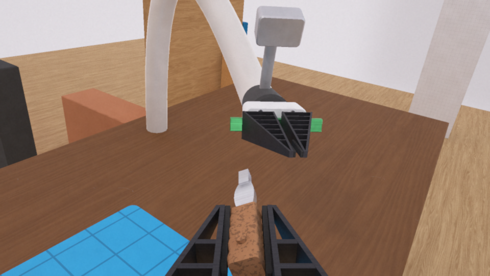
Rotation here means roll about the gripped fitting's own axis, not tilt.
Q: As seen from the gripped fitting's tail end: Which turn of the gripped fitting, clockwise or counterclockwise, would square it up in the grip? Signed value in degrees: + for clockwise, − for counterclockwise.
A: 19
